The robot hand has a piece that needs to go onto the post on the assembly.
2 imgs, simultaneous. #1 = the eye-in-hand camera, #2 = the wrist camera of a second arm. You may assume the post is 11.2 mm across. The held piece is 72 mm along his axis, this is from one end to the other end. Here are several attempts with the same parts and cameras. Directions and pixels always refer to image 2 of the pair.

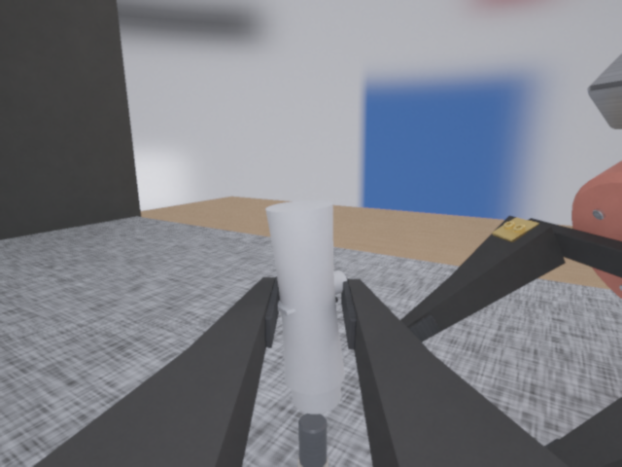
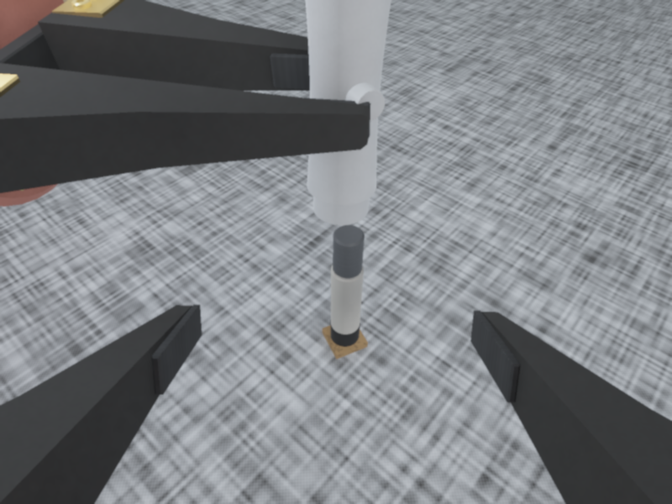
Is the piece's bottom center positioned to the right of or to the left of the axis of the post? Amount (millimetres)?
Left, 3.0 mm
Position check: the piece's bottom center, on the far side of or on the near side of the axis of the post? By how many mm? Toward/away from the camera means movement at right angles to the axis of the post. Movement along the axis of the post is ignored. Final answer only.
Near side, 1.3 mm
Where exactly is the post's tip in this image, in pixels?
(348, 234)
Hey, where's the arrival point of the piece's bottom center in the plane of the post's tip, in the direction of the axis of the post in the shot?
(340, 236)

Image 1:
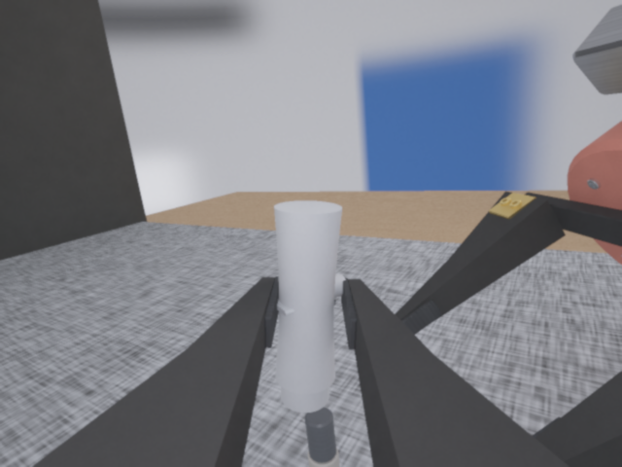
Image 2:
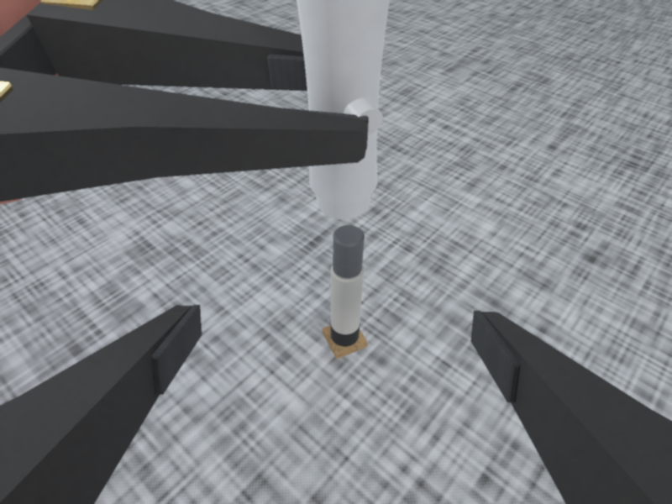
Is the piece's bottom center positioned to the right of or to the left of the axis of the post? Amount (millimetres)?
Left, 2.3 mm
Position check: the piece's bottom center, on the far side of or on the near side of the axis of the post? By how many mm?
Far side, 4.4 mm
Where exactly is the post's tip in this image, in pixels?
(348, 234)
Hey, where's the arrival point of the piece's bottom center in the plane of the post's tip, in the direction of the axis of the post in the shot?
(342, 225)

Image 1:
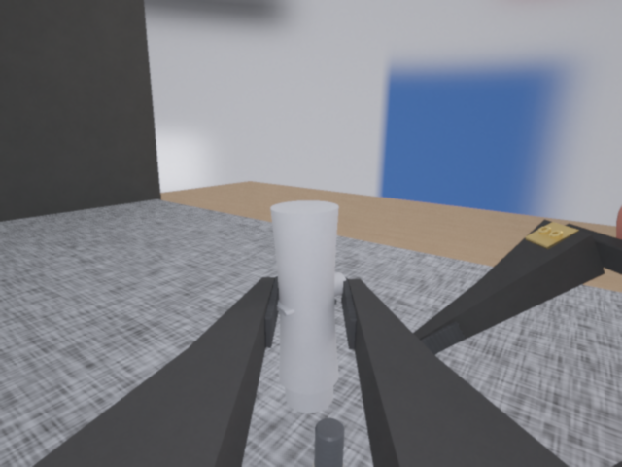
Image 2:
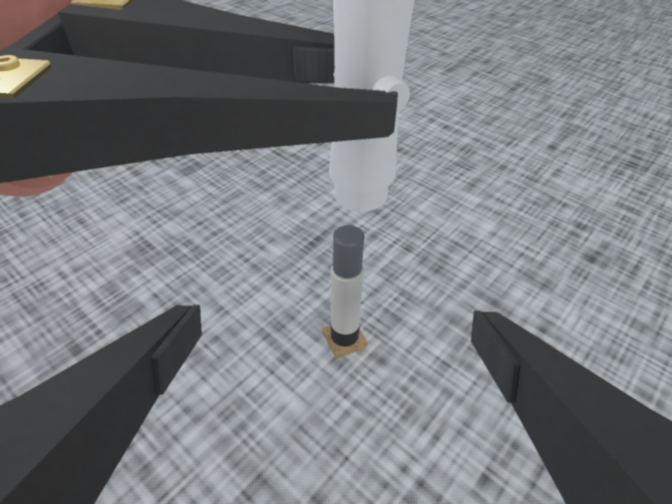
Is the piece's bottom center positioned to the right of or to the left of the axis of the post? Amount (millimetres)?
Right, 3.5 mm
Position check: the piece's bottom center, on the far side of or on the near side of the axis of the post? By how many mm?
Far side, 7.8 mm
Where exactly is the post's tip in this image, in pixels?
(348, 234)
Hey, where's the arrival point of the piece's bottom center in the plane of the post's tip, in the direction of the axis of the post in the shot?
(359, 219)
